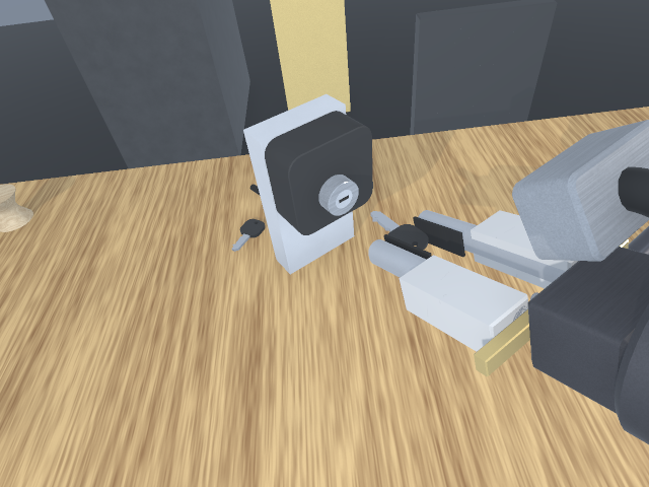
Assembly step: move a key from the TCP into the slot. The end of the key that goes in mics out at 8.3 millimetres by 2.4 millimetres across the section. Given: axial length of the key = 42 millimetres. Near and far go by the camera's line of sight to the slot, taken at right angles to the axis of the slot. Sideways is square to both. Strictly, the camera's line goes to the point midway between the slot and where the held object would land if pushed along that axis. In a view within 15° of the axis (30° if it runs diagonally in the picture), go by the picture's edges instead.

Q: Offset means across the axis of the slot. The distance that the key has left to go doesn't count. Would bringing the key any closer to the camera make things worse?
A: Yes
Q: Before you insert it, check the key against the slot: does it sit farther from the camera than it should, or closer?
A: Closer
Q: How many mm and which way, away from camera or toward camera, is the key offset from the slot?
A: 5 mm toward the camera.
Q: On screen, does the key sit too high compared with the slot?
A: Yes
